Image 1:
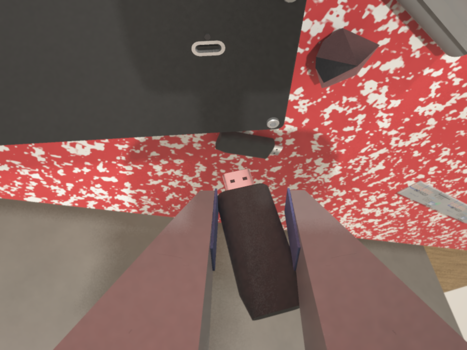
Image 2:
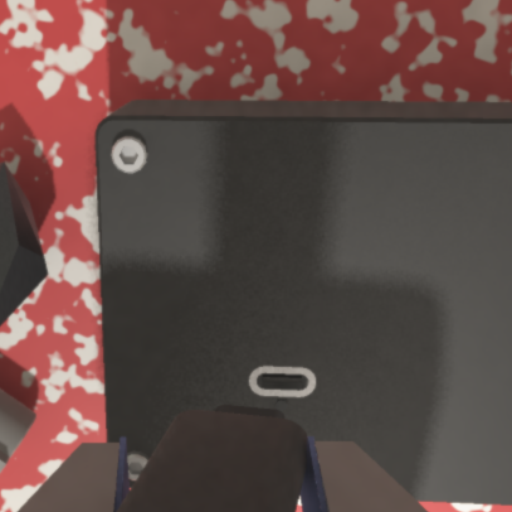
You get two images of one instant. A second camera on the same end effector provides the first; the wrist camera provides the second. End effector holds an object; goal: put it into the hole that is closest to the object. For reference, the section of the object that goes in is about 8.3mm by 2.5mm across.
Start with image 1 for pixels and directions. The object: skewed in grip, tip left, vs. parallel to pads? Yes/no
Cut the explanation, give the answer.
yes
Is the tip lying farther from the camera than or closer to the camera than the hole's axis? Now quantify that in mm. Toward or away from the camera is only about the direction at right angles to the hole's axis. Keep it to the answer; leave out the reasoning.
farther, 14 mm
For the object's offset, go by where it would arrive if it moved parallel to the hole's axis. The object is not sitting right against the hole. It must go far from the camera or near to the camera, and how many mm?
Near to the camera, by 14 mm.
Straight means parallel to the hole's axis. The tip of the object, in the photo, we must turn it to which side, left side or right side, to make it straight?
right
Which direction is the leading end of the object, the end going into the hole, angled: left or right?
left
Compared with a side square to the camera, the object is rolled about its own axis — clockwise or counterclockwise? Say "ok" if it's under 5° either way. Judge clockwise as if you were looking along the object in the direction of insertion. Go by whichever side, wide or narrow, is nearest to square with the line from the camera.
clockwise
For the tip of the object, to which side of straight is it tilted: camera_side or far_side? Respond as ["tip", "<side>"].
["tip", "camera_side"]
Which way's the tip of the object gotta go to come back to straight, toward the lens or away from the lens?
Away
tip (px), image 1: (235, 172)
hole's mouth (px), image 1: (208, 48)
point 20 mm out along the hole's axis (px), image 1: (210, 88)
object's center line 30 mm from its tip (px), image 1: (265, 271)
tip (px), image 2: (250, 415)
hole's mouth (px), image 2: (282, 381)
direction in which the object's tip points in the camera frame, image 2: [0.26, -0.39, 0.89]
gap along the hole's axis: 42 mm
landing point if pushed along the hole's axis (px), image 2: (250, 303)
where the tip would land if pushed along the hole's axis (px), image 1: (227, 80)
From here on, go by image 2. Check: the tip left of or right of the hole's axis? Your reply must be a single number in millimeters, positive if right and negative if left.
-5
